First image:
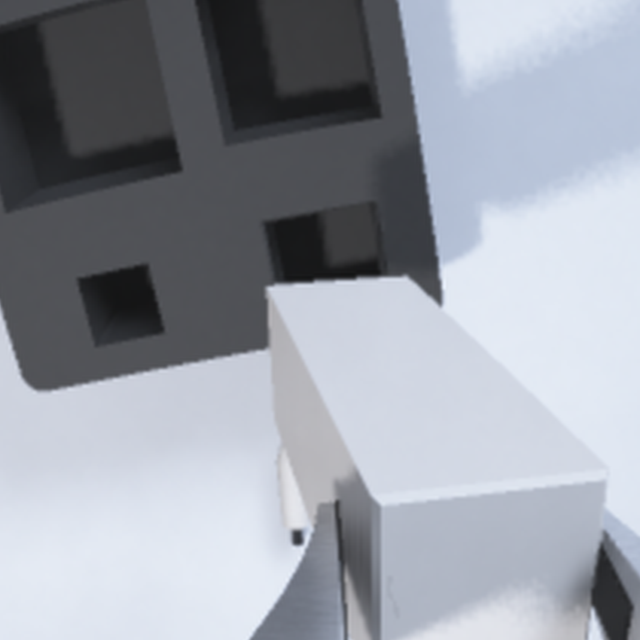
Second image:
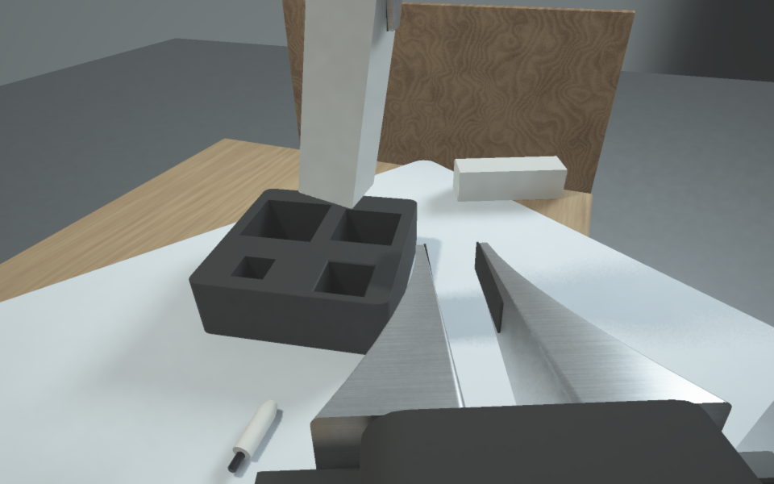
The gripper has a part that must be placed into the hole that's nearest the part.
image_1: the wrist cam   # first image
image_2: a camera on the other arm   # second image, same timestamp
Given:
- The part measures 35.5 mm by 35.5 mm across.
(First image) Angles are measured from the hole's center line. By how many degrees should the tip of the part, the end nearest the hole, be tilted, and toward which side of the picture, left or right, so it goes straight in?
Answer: 9° to the right
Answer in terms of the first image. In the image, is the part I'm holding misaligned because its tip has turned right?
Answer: No
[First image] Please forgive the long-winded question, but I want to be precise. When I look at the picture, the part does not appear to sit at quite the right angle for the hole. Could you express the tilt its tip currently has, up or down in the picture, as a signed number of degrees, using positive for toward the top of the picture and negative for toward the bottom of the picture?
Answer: -2°
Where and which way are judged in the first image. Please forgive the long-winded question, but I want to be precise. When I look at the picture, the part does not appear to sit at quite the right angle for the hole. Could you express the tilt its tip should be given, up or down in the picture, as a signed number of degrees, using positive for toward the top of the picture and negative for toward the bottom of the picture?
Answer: +2°
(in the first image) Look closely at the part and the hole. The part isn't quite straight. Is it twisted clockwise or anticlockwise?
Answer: clockwise
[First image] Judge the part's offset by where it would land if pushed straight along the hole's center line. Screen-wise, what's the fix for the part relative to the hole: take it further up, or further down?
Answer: Take it further up on the screen.
